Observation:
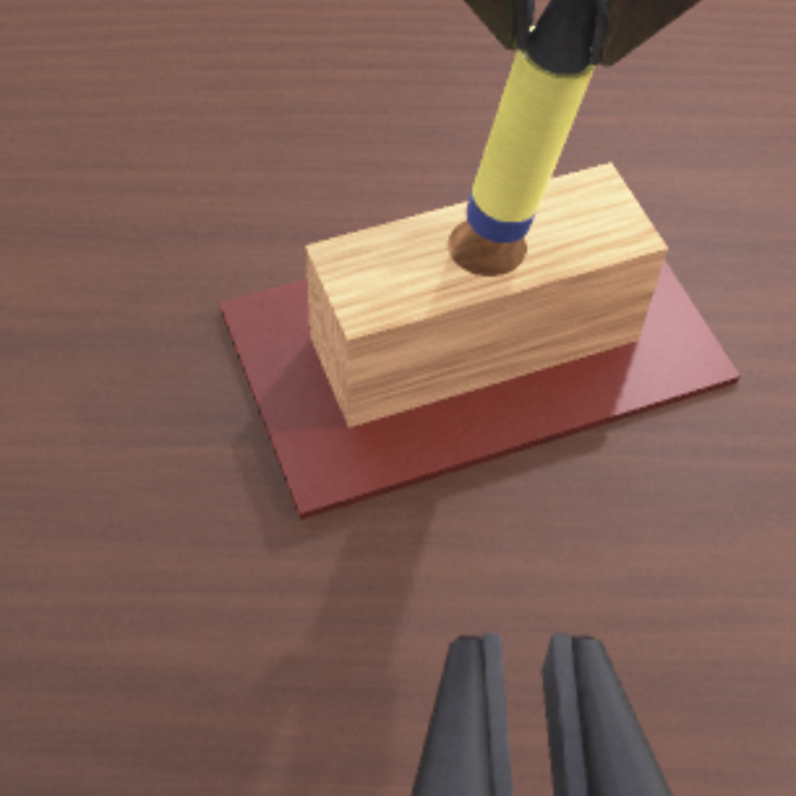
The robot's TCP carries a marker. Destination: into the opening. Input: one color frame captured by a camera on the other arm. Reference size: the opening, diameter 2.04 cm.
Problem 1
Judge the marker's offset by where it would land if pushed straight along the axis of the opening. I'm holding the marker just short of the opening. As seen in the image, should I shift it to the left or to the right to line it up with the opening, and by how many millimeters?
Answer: To the left, 1.7 mm
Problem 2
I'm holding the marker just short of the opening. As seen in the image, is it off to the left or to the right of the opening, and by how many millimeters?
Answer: To the right, 1.7 mm
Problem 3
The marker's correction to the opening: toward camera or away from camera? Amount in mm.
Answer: Toward camera, 1.9 mm.
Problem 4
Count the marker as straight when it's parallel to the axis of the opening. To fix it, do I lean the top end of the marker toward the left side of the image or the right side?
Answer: Left side
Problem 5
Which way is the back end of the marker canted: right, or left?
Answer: It's canted right.
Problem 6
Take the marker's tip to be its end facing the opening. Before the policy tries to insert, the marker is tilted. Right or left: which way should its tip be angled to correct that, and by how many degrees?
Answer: Right, 8 degrees
